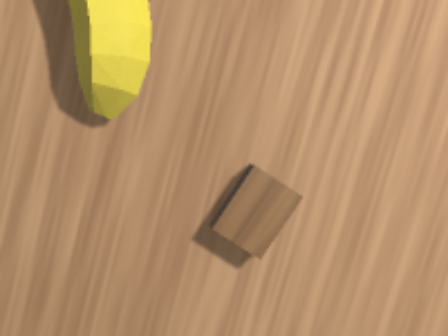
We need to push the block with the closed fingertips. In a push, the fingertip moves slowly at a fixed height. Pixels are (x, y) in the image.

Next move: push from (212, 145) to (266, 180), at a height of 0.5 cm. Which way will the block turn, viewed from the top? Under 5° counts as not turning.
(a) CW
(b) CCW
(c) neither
a

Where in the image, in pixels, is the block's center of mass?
(254, 211)

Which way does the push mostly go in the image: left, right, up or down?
right
